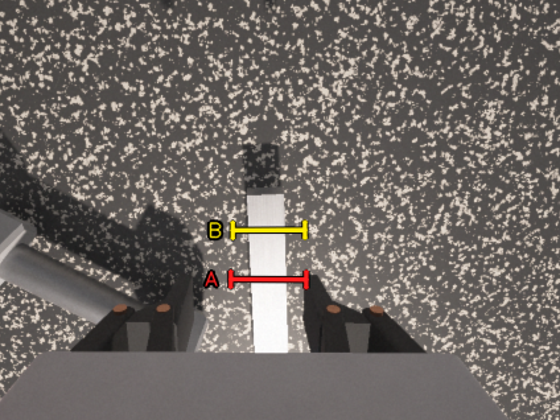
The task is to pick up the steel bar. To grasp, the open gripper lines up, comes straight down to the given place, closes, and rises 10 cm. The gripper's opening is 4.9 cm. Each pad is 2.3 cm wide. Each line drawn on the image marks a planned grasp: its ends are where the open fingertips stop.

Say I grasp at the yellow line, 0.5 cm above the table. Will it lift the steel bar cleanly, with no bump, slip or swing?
Yes.
